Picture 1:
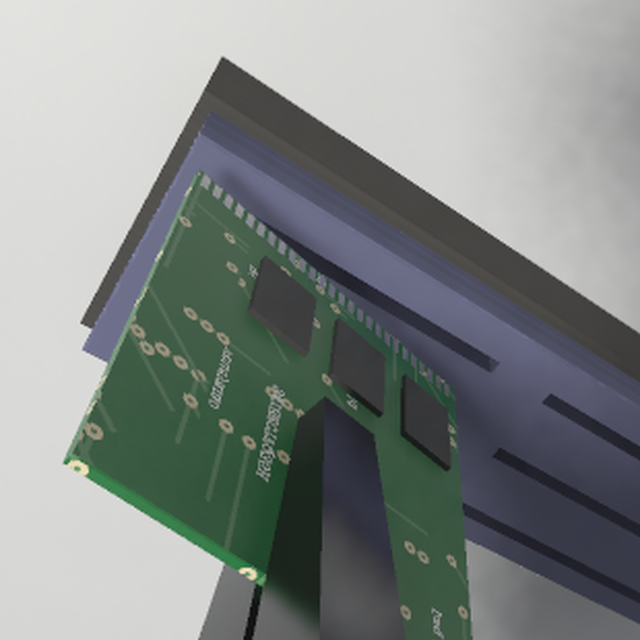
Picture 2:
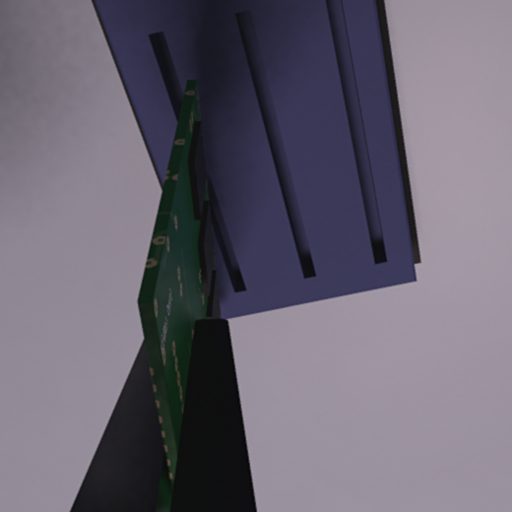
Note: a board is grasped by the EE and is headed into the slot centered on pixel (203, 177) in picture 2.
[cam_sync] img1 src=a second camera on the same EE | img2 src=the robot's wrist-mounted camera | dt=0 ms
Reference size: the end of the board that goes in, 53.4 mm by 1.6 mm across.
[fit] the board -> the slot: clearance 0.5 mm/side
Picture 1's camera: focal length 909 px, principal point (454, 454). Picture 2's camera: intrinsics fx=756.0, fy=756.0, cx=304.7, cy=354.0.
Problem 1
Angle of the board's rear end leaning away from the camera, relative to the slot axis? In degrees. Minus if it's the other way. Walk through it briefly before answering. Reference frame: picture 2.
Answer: Leading end at (207, 221)
20 mm back along its center line: (200, 279)
If it were straight, that would be at (199, 279)
The difference has a component of 0.1 px toward the camera
At about 4.94 px/mm, that's 0.1 / 4.94 = 0.0 mm
Its rear end leans asin(0.0 / 20) = 0° that way
So: 0

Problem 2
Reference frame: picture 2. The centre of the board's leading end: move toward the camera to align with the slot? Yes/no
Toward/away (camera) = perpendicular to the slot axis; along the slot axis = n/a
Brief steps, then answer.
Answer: Picture 2: leading end at (207, 221), slot at (203, 177)
Picture 1: leading end at (335, 292), slot at (365, 291)
Let g be the gap along the axis, d the offset away from picture 2's camera, and s the offset to the right in picture 2
s ≈ 1.9 mm
In picture 2 it looks 7.8 mm out along the axis: 0.44 g + 0.9 d - 0.01 s = 7.8
In picture 1 it looks 0.6 mm out along the axis: 0.48 g - 0.7 d + 0.53 s = 0.6
Solving: g = 6.9 mm, d = 5.3 mm
So: yes

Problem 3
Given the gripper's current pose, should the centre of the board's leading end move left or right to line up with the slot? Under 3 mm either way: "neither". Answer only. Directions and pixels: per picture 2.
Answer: neither

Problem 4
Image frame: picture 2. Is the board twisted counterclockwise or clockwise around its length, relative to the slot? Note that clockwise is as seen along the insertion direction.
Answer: clockwise

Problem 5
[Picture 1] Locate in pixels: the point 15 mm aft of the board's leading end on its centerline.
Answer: (329, 343)

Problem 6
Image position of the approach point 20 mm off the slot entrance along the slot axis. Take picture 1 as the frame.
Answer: (361, 356)

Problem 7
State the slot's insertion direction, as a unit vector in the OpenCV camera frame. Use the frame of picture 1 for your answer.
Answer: [-0.04, -0.63, 0.78]

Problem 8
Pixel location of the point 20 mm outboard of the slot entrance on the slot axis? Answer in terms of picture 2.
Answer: (195, 229)

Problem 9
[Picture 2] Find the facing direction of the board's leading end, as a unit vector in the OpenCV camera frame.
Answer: [-0.04, -0.63, 0.78]

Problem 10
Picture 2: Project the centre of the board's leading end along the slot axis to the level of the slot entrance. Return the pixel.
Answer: (209, 203)

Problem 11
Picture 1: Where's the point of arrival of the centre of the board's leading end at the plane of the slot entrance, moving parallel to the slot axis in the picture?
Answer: (337, 271)
